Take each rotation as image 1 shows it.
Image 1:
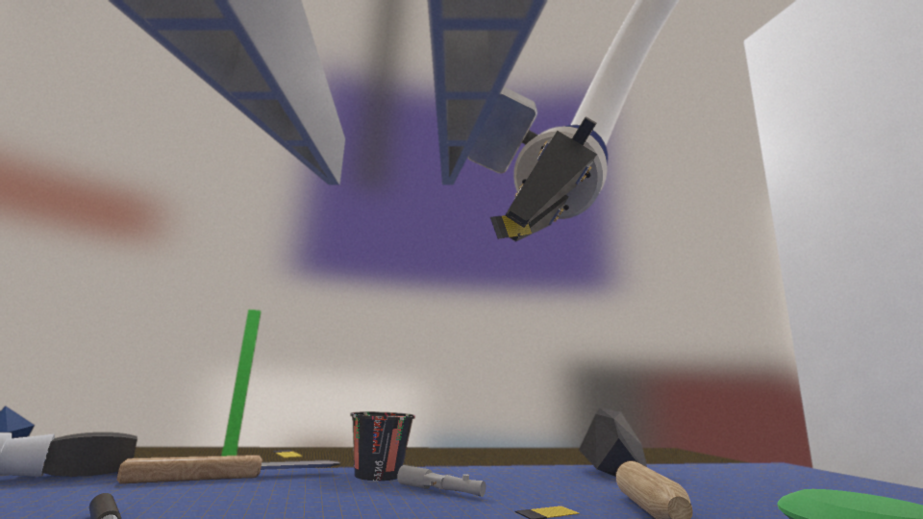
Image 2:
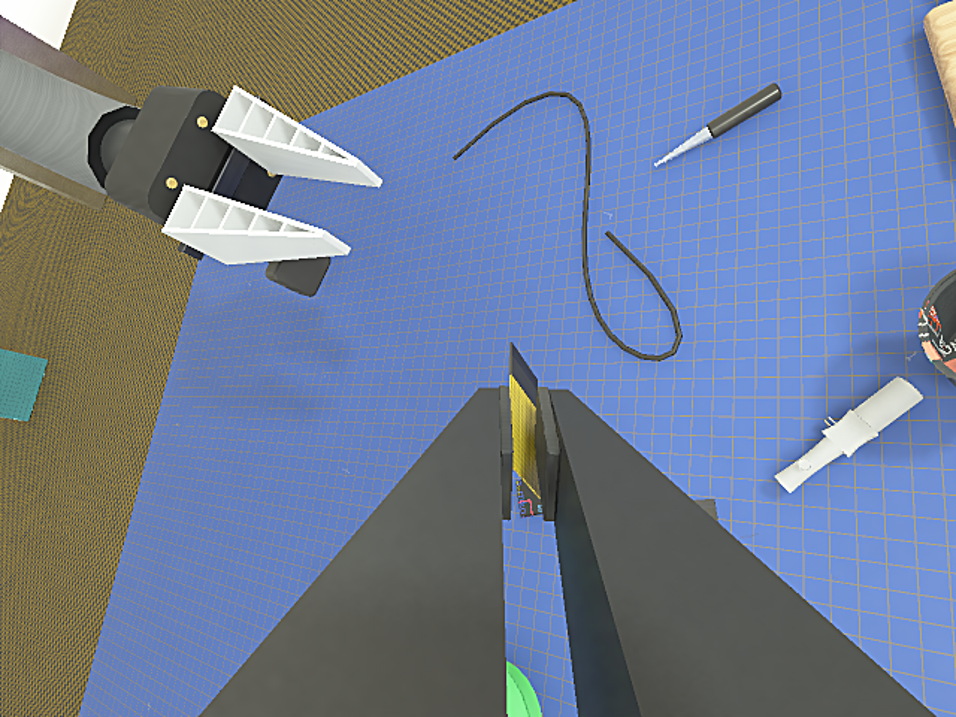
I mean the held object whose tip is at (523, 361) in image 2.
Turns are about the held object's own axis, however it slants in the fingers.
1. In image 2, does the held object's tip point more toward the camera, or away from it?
away
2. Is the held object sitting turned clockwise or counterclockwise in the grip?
clockwise
